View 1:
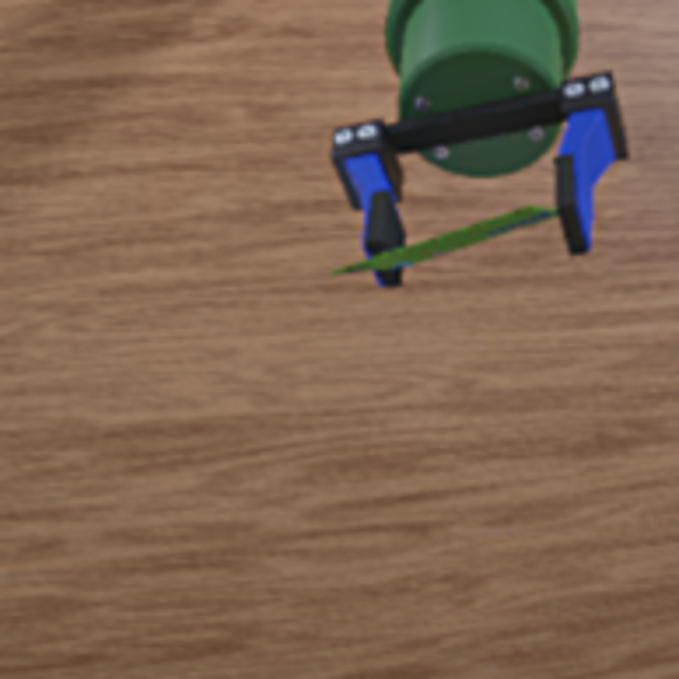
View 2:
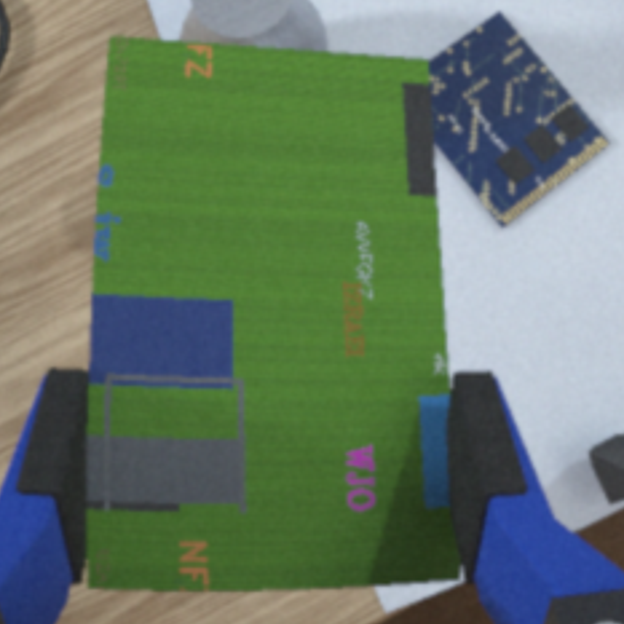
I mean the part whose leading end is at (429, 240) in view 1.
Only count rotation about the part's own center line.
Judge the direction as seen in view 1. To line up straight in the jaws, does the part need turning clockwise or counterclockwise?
Clockwise
